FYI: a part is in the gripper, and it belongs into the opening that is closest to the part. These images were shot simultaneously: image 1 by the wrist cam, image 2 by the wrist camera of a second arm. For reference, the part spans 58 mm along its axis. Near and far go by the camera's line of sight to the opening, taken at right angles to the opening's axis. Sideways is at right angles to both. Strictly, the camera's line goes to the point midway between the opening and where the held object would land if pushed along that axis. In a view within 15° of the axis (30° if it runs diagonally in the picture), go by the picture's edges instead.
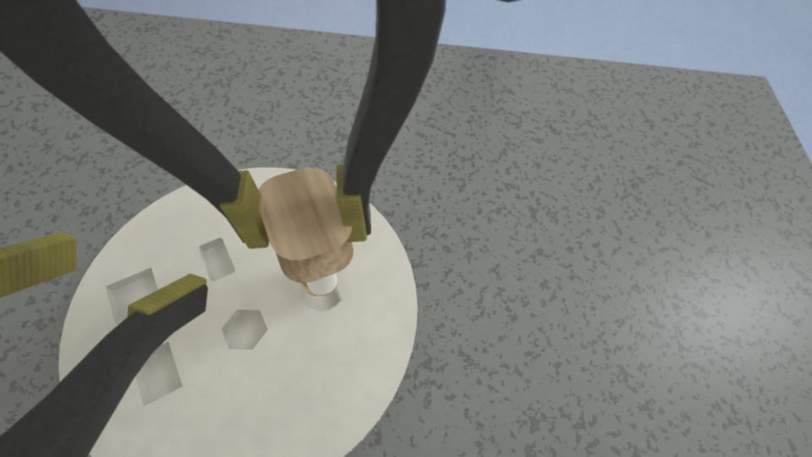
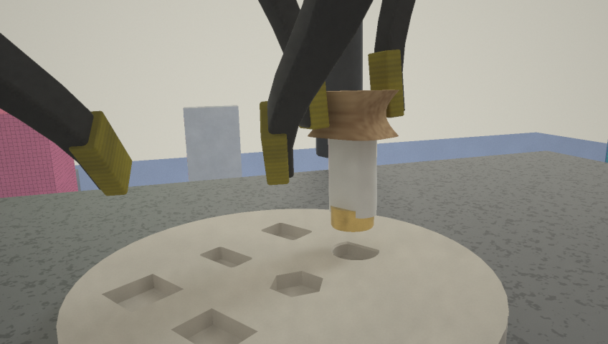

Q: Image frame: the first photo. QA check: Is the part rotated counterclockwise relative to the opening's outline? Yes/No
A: No
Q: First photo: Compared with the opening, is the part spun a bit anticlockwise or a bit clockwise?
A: clockwise
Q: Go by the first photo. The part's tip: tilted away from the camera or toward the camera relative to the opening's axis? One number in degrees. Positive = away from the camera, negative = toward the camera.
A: -2
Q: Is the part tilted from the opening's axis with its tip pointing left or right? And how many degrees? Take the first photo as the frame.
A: 1 degree left
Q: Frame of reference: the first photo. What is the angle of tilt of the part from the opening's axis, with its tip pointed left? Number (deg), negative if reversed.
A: 1
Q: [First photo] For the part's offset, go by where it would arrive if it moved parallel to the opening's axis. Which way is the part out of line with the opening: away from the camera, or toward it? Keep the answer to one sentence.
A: It is out of line away from the camera.
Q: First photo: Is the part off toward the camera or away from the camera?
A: away from the camera
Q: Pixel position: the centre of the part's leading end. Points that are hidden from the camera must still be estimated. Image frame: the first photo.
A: [320, 278]
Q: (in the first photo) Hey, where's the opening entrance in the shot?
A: [322, 290]
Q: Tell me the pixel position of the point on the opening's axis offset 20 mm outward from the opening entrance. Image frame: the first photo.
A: [317, 275]
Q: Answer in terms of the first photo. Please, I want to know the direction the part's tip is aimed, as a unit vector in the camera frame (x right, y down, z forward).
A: [-0.08, 0.51, 0.86]
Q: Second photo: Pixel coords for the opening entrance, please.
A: [354, 250]
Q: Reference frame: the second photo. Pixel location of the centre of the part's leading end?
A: [352, 225]
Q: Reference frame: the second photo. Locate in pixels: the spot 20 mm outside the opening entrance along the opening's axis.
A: [355, 206]
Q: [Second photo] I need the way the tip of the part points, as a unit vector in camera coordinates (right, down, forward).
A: [0.02, 0.98, 0.19]
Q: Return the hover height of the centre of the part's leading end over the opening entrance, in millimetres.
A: 11
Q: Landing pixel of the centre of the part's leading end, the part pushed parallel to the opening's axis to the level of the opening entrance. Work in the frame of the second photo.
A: [352, 248]
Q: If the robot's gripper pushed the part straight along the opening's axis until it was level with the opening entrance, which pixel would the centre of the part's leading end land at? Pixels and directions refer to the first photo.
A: [322, 286]
